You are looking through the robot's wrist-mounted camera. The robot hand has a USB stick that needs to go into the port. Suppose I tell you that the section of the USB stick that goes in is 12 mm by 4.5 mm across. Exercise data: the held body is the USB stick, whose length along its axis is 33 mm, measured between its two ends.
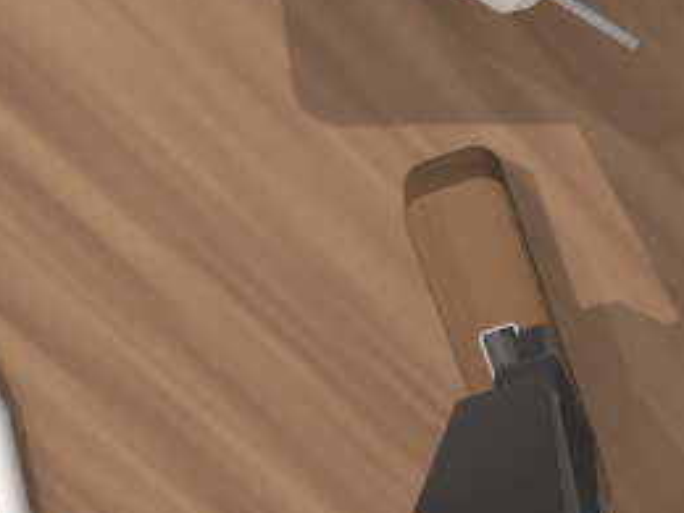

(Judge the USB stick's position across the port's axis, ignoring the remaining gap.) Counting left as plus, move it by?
5.5 mm
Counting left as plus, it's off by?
-5.5 mm
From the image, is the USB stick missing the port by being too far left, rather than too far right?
No
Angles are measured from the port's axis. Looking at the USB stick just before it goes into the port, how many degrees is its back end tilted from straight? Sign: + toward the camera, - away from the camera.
-6°
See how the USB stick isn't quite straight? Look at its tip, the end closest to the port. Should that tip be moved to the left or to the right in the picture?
Left
